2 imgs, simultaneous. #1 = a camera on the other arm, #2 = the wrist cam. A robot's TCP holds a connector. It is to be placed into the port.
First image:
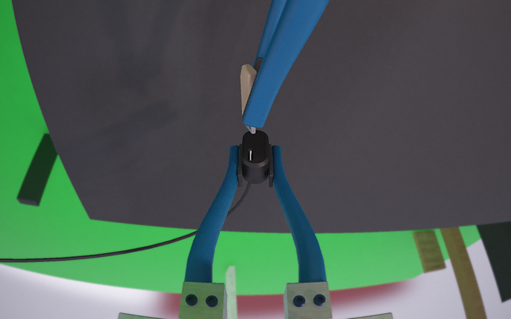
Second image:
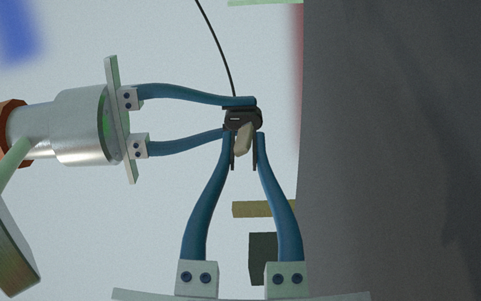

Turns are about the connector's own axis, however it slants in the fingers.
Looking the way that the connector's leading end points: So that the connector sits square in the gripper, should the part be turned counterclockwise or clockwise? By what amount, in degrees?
31° clockwise
